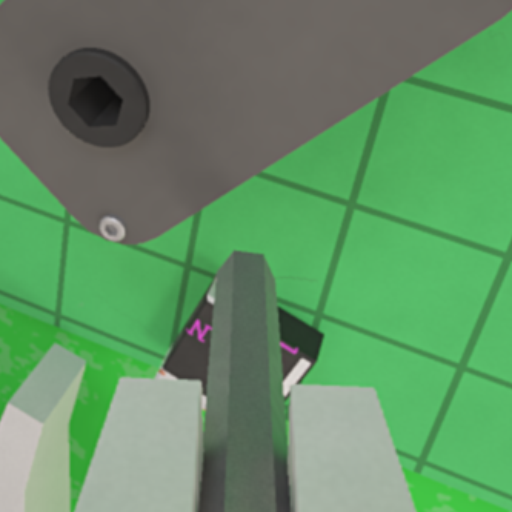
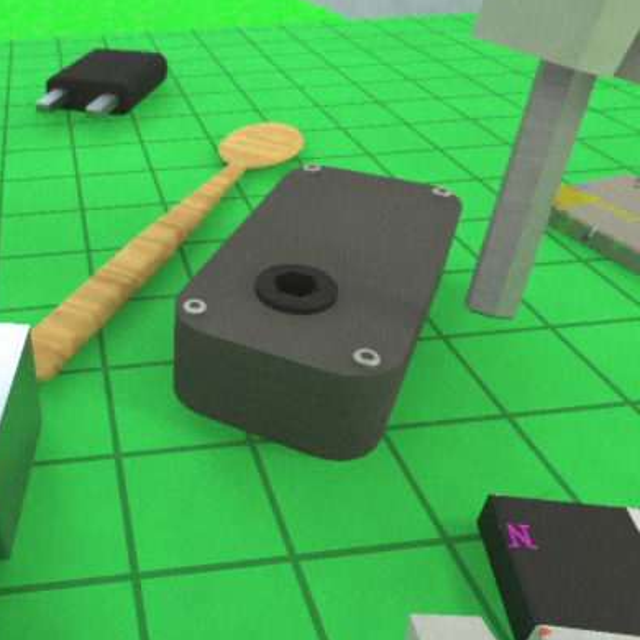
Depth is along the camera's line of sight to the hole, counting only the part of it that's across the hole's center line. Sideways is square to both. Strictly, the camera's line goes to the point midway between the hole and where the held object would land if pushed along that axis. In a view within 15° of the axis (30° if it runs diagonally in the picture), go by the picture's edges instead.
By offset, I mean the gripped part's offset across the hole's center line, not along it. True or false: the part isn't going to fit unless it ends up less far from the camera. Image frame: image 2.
False
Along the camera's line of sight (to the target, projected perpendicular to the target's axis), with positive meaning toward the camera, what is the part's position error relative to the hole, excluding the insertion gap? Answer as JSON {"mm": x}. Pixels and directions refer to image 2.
{"mm": 2}
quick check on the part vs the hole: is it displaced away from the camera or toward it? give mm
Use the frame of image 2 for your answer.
toward the camera, 2 mm
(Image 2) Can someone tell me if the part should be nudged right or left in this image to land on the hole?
It should be nudged left.
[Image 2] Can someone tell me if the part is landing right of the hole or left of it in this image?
It's landing right of it.
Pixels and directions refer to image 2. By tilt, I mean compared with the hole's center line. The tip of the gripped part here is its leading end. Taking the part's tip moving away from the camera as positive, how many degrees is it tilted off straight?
-22°
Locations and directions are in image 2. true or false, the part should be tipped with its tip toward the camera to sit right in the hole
false
